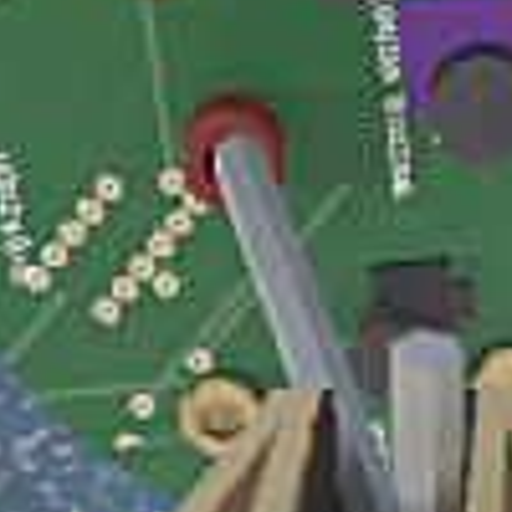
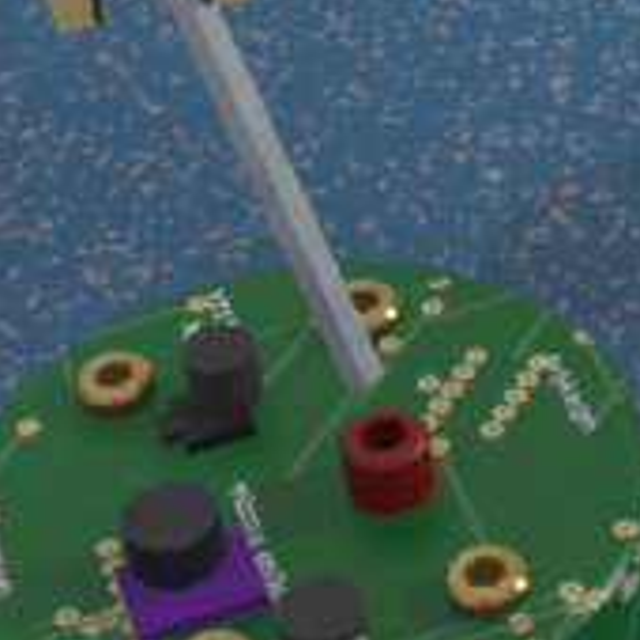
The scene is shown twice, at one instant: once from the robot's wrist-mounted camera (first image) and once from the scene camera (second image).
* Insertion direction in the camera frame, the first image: [-0.07, -0.42, 0.91]
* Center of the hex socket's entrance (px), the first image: (230, 163)
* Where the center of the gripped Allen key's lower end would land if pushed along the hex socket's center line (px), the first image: (241, 117)
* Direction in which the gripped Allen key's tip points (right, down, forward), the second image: [0.34, 0.84, 0.42]

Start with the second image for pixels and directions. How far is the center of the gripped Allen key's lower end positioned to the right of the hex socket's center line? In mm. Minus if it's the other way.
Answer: -1
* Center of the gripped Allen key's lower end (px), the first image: (236, 154)

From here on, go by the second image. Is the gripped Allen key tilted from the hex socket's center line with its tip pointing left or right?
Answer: Right

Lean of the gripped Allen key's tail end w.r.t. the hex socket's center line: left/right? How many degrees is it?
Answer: 13.2° left
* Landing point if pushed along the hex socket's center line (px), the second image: (380, 463)

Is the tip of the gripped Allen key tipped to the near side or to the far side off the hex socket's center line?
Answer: Near side

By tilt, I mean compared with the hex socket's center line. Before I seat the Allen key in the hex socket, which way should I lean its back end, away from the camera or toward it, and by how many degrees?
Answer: Toward the camera, by 11.7 degrees.
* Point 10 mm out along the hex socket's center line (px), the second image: (365, 331)
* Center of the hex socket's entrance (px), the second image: (383, 434)
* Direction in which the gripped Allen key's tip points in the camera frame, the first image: [-0.28, -0.59, 0.76]
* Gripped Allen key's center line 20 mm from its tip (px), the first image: (302, 328)

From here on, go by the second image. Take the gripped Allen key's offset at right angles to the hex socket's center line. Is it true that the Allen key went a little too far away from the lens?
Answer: No

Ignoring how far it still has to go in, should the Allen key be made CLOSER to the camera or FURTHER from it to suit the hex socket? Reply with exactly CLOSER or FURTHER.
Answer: FURTHER
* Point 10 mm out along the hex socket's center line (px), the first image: (223, 210)
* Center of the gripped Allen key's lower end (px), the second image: (365, 379)
